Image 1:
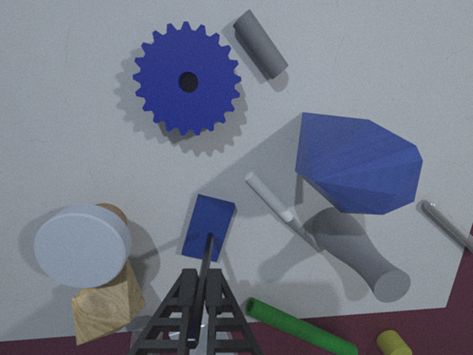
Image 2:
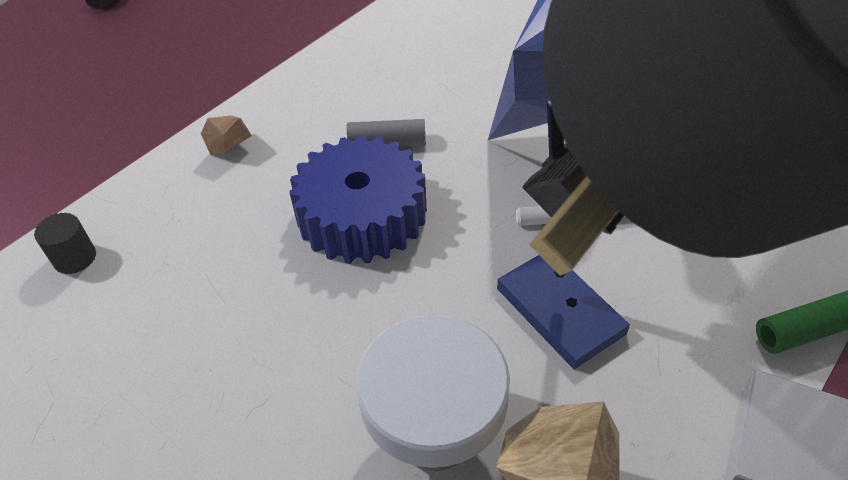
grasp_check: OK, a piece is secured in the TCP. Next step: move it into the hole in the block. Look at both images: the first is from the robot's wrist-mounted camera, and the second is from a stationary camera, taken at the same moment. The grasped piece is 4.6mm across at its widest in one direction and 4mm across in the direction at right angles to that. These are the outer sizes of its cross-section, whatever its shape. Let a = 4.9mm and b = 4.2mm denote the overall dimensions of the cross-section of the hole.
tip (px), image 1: (210, 235)
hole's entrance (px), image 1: (210, 235)
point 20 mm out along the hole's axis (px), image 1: (210, 252)
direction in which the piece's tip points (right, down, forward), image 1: [-0.01, -0.21, 0.98]
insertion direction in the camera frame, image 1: [-0.10, -0.29, 0.95]
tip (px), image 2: (560, 273)
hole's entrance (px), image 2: (571, 302)
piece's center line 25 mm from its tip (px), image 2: (558, 229)
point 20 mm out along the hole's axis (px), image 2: (578, 268)
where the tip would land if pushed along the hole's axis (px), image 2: (557, 293)
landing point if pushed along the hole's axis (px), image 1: (210, 226)
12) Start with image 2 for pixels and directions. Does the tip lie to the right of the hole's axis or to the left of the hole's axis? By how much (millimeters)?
left, 6 mm
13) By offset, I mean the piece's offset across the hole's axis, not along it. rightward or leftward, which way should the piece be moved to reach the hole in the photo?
rightward
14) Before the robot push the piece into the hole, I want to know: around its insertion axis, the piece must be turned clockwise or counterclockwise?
Clockwise
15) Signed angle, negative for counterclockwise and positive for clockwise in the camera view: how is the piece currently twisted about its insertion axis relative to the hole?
-17°
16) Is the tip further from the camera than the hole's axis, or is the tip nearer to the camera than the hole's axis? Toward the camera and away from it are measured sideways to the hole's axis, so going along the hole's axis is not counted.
further
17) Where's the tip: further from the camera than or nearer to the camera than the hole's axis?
further
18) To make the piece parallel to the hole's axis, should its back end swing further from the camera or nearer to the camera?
further
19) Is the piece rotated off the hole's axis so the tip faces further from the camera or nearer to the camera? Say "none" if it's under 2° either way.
further
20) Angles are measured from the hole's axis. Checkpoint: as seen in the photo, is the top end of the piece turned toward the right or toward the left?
left
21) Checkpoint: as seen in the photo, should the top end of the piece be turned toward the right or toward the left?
right
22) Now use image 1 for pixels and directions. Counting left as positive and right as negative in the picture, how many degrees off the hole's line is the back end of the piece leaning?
5°
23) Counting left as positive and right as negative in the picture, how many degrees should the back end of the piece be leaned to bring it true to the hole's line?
-5°
